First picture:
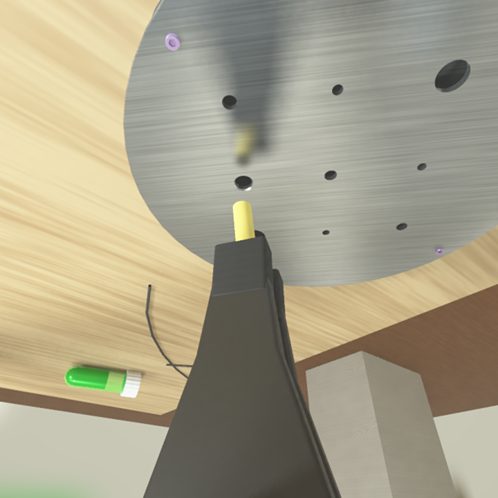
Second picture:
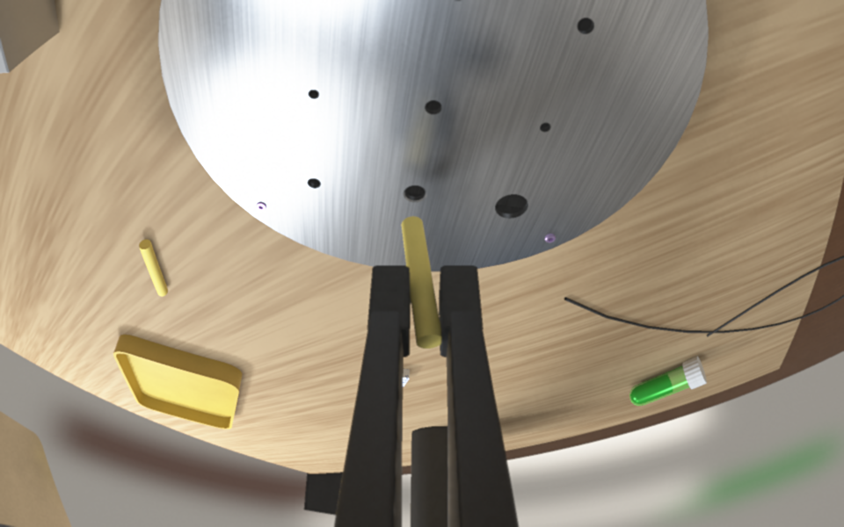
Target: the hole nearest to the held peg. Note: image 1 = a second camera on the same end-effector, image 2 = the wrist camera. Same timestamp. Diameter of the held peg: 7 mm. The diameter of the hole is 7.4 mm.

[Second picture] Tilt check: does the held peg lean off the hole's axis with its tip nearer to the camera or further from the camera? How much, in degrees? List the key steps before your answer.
Tip at (412, 224)
30 mm back along its center line: (422, 296)
If it were straight, that would be at (410, 301)
The difference has a component of 3.7 px nearer to the camera
At about 1.95 px/mm, that's 3.7 / 1.95 = 1.9 mm
Its back end leans asin(1.9 / 30) = 4° that way, so its tip points further from the camera
=> further, 4°
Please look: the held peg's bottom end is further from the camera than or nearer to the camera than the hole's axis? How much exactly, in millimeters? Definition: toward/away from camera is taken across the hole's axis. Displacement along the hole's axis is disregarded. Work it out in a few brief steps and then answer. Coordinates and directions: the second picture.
The second picture: tip at (412, 224), hole at (415, 194)
The first picture: tip at (242, 206), hole at (243, 183)
Let g be the gap along the axis, d the offset away from the second picture's camera, and s the offset to the right in the second picture
s ≈ -0.8 mm
In the second picture it looks 9.9 mm out along the axis: 0.67 g + 0.74 d = 9.9
In the first picture it looks -0.5 mm across the axis (right is positive): -0.96 d + 0.28 s = -0.5
Solving: g = 14.5 mm, d = 0.3 mm
=> further, 0.3 mm
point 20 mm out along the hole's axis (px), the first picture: (243, 218)
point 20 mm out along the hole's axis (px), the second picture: (414, 236)
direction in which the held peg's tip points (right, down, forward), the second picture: [-0.12, -0.74, 0.66]
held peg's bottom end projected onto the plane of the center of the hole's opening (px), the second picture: (412, 194)
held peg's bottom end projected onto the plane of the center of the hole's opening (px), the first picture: (242, 182)
